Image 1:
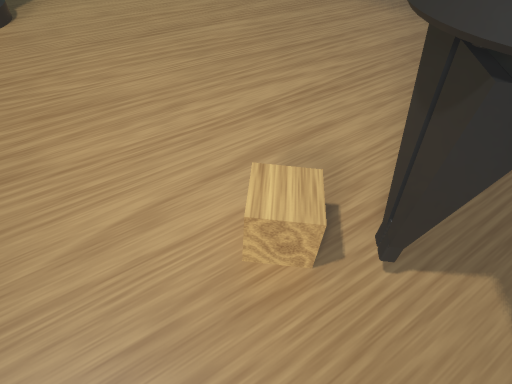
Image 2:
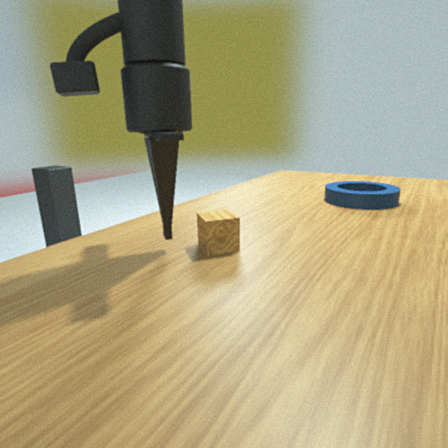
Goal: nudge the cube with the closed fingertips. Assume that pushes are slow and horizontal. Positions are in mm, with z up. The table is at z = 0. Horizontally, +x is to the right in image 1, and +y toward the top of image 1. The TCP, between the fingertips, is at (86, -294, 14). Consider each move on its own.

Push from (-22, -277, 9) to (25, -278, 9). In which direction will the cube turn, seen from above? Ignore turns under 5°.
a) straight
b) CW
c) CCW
a

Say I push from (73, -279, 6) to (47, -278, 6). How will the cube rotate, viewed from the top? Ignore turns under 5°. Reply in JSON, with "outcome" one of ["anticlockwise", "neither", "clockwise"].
{"outcome": "neither"}

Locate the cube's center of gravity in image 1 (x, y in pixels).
(282, 215)

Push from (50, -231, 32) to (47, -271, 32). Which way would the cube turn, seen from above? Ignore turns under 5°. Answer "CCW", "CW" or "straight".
CW

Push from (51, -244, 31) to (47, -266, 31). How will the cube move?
It slides, and turns clockwise by about 15° (seen from above).

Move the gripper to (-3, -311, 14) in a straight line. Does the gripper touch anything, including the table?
Yes

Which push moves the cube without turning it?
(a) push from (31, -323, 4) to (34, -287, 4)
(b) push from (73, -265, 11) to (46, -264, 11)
(a)

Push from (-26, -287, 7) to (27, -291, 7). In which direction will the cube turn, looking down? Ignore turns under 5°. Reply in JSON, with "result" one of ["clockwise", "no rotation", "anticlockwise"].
{"result": "anticlockwise"}

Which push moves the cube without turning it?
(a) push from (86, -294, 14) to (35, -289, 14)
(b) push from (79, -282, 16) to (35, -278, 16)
(b)

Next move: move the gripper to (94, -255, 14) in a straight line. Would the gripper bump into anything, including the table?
No

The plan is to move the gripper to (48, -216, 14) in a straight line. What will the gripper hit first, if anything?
Nothing

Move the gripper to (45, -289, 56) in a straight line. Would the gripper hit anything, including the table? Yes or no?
No
